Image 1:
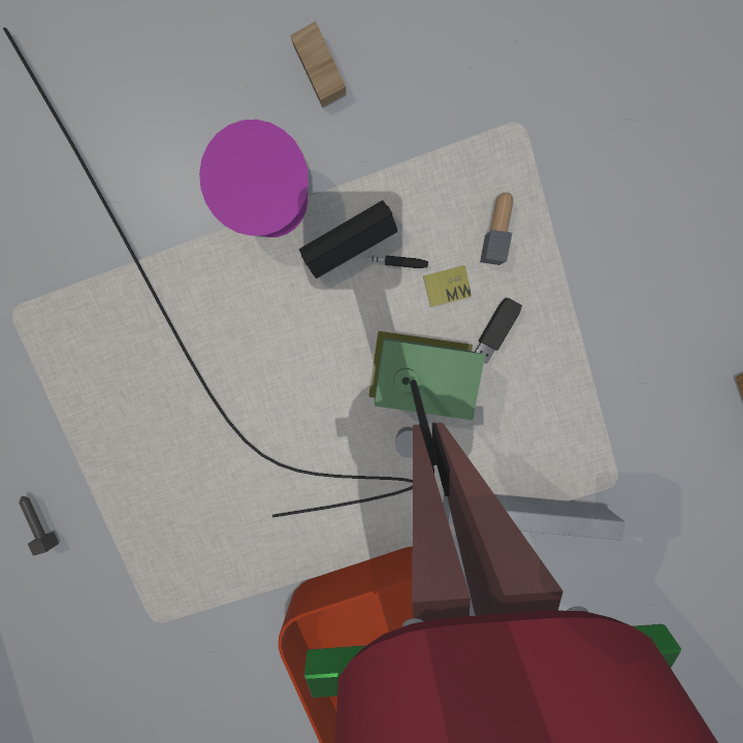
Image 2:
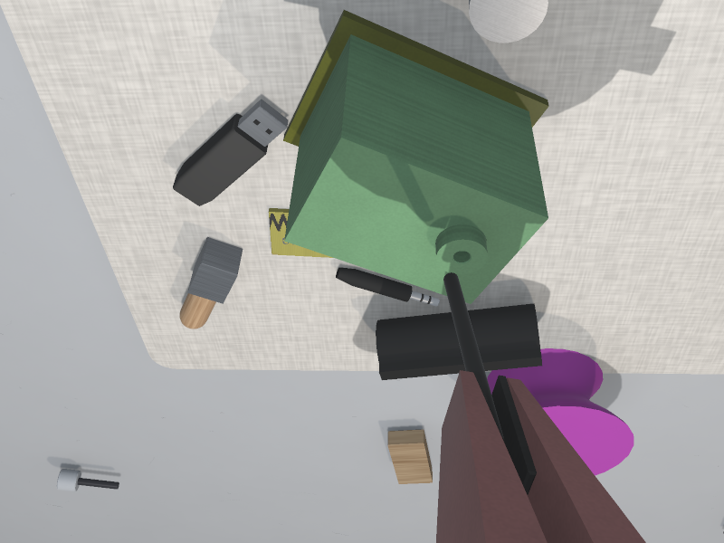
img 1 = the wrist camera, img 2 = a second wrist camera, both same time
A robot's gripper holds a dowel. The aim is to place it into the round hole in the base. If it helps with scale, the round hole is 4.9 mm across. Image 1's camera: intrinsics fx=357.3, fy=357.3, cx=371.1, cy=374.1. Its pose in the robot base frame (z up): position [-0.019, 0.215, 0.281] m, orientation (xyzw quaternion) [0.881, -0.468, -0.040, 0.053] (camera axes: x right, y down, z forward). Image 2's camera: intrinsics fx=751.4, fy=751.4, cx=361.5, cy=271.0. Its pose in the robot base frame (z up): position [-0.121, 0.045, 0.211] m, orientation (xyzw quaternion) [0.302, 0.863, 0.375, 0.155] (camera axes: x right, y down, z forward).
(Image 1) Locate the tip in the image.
(413, 382)
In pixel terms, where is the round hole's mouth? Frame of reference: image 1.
(406, 381)
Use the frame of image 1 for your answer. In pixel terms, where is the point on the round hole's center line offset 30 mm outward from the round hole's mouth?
(410, 389)
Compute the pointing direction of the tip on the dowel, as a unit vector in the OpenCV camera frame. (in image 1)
[-0.02, -0.47, 0.88]
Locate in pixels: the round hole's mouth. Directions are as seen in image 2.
(461, 257)
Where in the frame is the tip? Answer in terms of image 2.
(450, 279)
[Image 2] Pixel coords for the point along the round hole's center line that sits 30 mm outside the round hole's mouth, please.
(467, 340)
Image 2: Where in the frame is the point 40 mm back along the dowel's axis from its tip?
(472, 360)
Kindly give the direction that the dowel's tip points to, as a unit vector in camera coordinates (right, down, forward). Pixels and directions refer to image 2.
[-0.02, -0.47, 0.88]
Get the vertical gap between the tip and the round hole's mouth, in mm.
9 mm
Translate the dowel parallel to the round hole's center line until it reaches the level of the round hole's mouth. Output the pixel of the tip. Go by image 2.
(449, 255)
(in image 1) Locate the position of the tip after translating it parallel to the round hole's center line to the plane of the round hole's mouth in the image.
(411, 380)
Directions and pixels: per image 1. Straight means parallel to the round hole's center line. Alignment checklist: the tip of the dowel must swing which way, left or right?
right
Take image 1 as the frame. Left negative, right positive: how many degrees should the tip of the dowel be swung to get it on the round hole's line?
2°
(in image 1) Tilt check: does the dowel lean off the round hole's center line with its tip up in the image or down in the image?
up
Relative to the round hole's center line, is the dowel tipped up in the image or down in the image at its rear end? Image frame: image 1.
down
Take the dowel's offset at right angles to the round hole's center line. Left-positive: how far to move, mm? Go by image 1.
4 mm
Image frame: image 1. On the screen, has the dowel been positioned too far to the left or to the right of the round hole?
It has been positioned too far to the right.
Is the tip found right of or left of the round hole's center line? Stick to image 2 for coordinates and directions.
left
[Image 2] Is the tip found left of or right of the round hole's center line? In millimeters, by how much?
left, 3 mm
